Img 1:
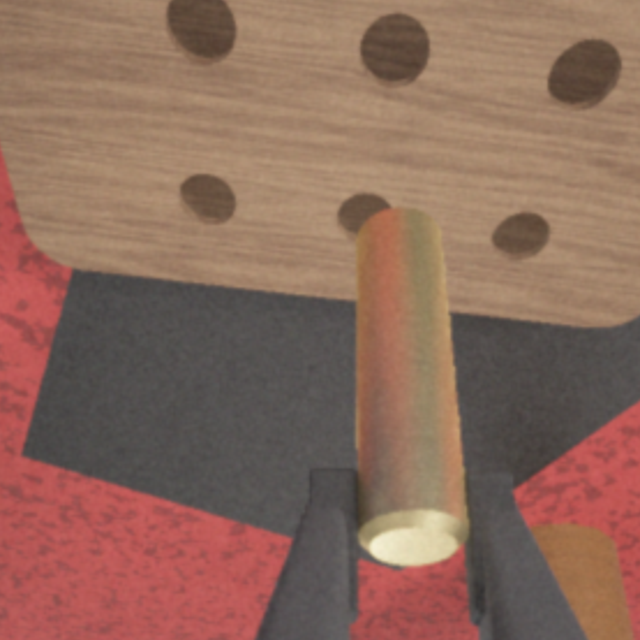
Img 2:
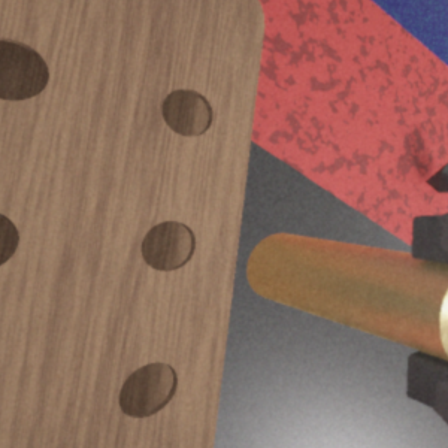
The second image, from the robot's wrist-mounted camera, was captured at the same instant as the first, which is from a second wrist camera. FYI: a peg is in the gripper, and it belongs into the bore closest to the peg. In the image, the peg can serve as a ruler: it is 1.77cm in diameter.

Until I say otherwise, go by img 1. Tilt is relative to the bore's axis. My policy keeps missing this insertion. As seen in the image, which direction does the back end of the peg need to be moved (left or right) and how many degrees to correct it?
Left, 2 degrees
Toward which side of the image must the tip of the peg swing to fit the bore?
Right
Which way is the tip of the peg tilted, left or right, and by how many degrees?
Left, 2 degrees
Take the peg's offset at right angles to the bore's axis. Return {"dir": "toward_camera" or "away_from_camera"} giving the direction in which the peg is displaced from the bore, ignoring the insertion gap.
{"dir": "away_from_camera"}
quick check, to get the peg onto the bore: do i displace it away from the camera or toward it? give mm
toward the camera, 2.8 mm
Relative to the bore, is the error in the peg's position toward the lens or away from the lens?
Away from the lens
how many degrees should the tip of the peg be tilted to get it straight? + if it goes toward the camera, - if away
-4°
